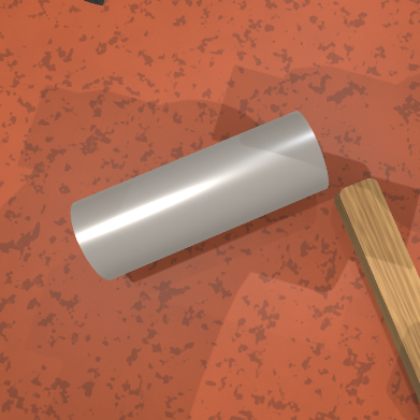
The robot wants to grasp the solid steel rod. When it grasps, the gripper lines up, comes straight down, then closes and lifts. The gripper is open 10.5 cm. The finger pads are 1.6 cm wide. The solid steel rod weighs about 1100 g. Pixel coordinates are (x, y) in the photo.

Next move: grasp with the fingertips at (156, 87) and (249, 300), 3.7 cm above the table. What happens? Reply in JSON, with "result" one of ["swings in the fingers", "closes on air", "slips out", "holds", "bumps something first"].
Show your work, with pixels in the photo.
Way in: clear.
The fingers overlap it by 0.4 cm from their tips.
They meet a corner or a slope.
That's too steep for friction to hold.
Answer: {"result": "slips out"}
